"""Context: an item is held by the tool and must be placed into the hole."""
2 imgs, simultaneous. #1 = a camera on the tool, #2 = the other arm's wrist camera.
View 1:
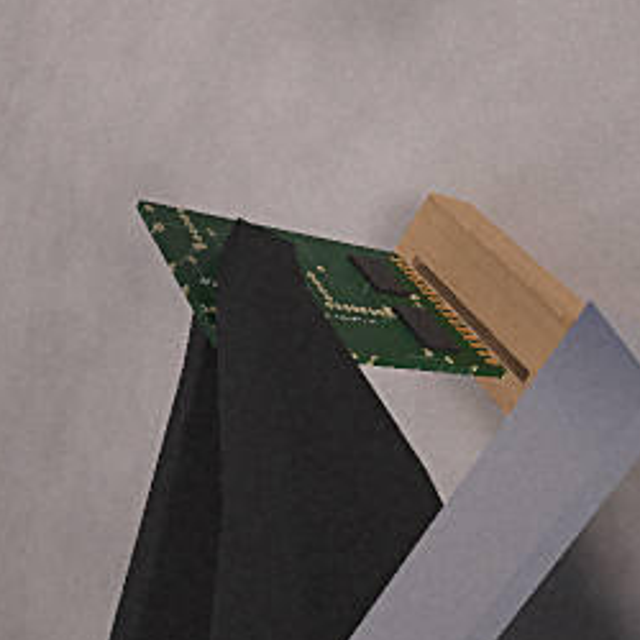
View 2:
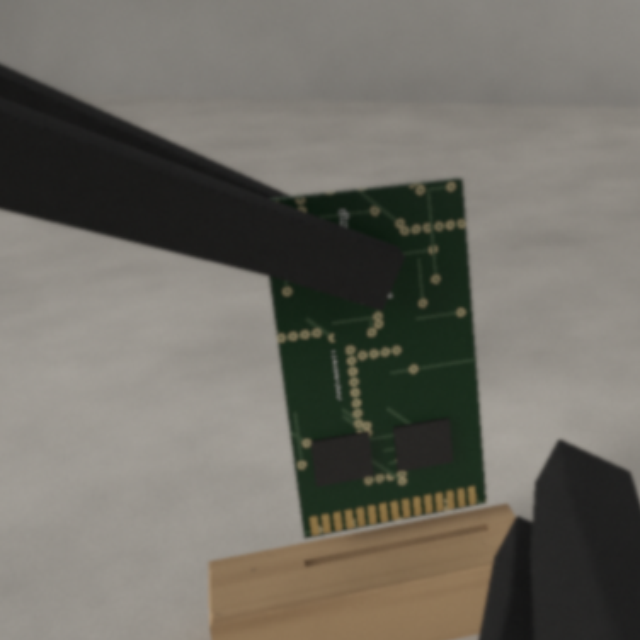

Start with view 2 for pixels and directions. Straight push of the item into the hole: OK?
Yes. It's lined up and straight, so push it straight in.
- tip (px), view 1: (446,310)
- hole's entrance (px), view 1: (465,313)
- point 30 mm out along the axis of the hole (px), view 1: (349,294)
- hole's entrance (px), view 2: (399,544)
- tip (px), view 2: (397,519)
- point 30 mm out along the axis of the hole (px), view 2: (383,389)
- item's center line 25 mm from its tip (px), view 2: (383,389)
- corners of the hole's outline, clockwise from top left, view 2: (304,560), (487,523), (490,529), (305,567)
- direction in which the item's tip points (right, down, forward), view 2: [0.05, 0.95, 0.31]
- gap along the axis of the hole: 5 mm
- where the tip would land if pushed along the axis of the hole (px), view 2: (399,544)
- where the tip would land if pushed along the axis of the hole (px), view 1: (464,313)
